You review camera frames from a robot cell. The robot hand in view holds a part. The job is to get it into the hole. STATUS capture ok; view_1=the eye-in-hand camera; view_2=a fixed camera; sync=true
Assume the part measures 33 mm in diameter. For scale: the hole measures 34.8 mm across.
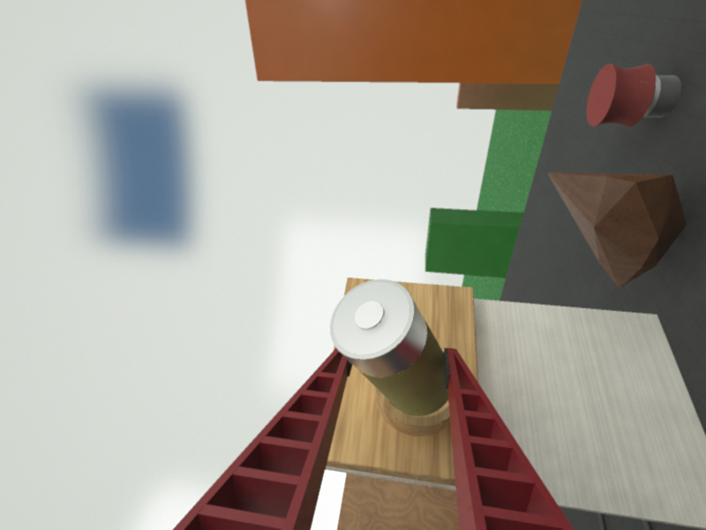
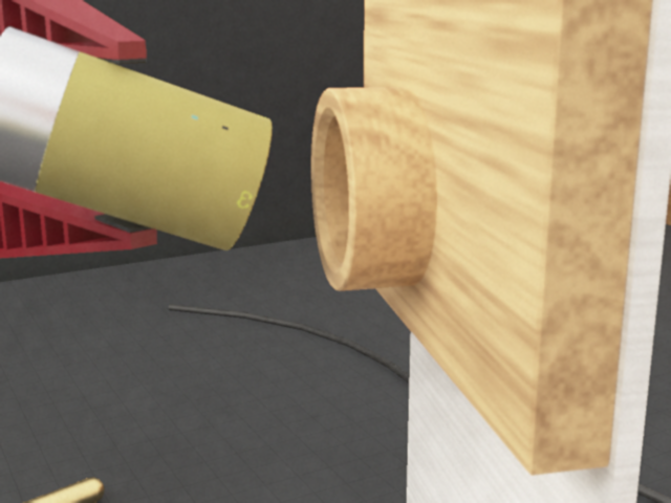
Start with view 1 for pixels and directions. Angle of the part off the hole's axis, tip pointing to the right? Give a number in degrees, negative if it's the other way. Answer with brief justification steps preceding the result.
Tip at x=419, y=380
50 mm back along its center line: x=381, y=330
If it were straight, that would be at x=429, y=329
The difference has a component of 47.5 px to the left
At about 2.7 px/mm, that's 47.5 / 2.7 = 17.6 mm
Its back end leans asin(17.6 / 50) = 21° that way, so its tip points to the right
So: 21
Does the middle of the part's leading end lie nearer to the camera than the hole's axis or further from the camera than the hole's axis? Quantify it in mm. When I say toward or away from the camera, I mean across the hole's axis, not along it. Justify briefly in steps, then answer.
View 1: tip at x=419, y=380, hole at x=418, y=379
View 2: tip at x=247, y=185, hole at x=330, y=190
Let g be the gap along the axis, d the offset away from view 1's camera, and s the offset to the right in view 1
s ≈ 0.6 mm
In view 1 it looks -0.4 mm out along the axis: 0.37 g + 0.93 d = -0.4
In view 2 it looks 19.6 mm out along the axis: 0.98 g - 0.19 d + 0.07 s = 19.6
Solving: g = 18.5 mm, d = -7.8 mm
So: nearer, 7.8 mm
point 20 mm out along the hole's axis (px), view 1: x=421, y=363
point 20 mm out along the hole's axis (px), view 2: x=245, y=194
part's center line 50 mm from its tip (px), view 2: x=36, y=115
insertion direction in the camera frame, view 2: [0.98, -0.06, 0.21]
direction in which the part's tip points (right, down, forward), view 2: [0.92, 0.29, 0.28]
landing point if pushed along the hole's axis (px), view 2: x=323, y=181
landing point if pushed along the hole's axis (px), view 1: x=416, y=394
